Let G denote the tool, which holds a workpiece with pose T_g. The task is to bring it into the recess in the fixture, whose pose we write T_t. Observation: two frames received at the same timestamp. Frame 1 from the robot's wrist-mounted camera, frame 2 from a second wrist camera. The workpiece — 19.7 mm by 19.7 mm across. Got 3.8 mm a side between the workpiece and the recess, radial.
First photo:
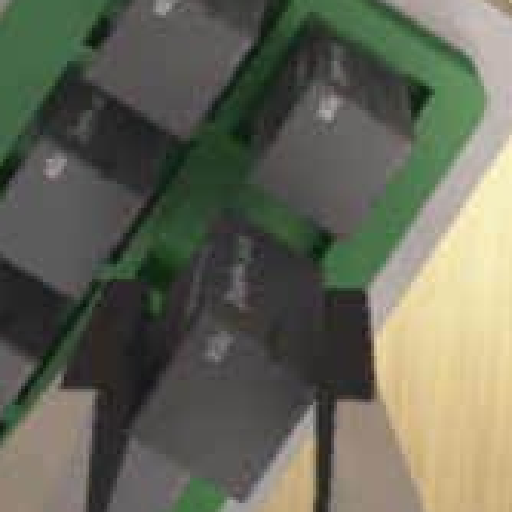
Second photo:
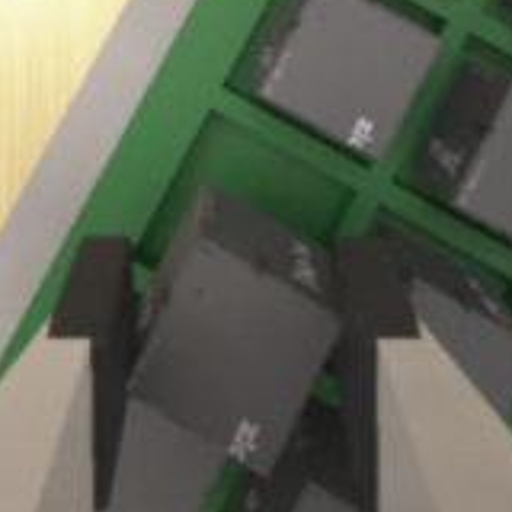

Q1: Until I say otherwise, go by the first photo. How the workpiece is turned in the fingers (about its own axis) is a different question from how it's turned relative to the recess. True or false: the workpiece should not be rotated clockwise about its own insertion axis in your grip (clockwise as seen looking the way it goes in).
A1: True
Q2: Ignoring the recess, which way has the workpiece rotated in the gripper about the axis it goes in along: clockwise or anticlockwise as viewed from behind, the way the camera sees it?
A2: clockwise
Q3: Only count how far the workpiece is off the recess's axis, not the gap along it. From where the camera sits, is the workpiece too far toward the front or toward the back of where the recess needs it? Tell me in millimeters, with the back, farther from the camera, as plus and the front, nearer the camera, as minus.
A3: -3.2 mm
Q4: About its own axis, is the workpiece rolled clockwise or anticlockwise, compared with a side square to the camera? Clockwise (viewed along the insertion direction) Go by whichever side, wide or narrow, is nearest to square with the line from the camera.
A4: clockwise
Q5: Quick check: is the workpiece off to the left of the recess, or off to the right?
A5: It's off to the right.
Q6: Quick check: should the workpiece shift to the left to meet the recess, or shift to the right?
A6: It should shift to the left.
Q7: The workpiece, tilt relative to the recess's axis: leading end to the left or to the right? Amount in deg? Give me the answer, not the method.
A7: 0°
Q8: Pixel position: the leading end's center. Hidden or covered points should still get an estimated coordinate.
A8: (243,282)
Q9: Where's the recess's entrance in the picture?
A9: (237,253)
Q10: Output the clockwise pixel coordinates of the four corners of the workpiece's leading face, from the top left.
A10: (227,207), (320,265), (258,356), (165,299)
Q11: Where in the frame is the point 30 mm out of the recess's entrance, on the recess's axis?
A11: (212,388)
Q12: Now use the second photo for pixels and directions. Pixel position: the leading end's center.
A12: (231,273)
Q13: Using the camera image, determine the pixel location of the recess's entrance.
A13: (244,225)
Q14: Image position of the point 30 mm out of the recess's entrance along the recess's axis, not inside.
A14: (250,304)
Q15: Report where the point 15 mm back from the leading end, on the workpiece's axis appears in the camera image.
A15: (232,318)
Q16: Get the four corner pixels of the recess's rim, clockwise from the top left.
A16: (210,107), (359,191), (278,346), (128,258)
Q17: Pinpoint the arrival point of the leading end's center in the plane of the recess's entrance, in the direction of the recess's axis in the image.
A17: (230,244)
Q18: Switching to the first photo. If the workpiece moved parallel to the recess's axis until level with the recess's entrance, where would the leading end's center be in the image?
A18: (250,237)
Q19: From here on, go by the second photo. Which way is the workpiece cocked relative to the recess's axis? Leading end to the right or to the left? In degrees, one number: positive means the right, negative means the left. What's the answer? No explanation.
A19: 0
